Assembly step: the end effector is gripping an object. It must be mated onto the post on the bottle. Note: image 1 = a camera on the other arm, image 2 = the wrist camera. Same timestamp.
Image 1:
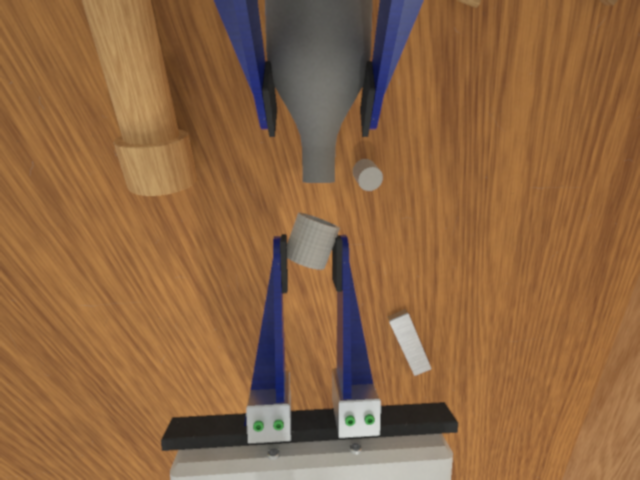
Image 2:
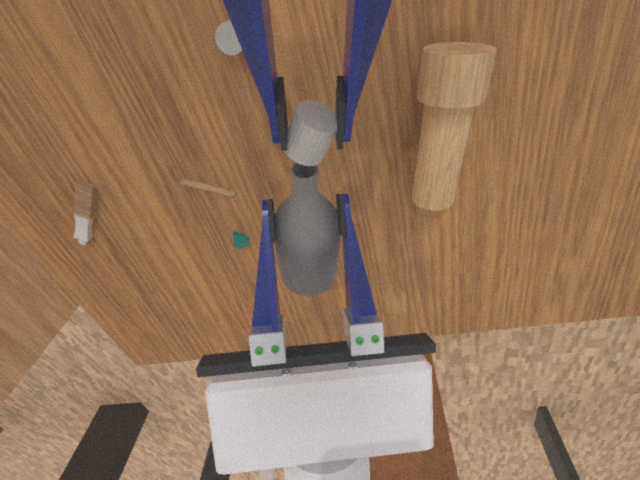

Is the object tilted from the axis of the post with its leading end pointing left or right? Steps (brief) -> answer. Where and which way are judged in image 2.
Leading end at (303, 149)
10 mm back along its center line: (311, 131)
If it were straight, that would be at (302, 130)
The difference has a component of 9.0 px right
At about 2.59 px/mm, that's 9.0 / 2.59 = 3.5 mm
Its back end leans asin(3.5 / 10) = 20° that way, so its leading end points left
Answer: left

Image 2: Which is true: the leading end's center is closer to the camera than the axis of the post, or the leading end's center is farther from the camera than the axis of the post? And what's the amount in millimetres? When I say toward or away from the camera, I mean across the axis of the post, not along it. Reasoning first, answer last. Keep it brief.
Image 2: leading end at (303, 149), post at (304, 169)
Image 1: leading end at (319, 220), post at (318, 182)
Let g be the gap along the axis, d the offset away from image 2's camera, and s the offset to the right in image 2
s ≈ 0.0 mm
In image 2 it looks 7.8 mm out along the axis: 0.69 g + 0.72 d = 7.8
In image 1 it looks 14.7 mm out along the axis: 1.0 g - 0.03 d = 14.7
Solving: g = 14.6 mm, d = -3.2 mm
Answer: 3.2 mm closer
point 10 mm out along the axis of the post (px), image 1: (318, 207)
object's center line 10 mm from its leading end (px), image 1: (310, 243)
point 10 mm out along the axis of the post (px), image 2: (303, 152)
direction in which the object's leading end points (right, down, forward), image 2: [-0.35, 0.51, 0.79]
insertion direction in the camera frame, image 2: [0.00, 0.52, 0.85]
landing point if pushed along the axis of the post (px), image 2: (304, 174)
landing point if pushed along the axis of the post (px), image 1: (319, 182)
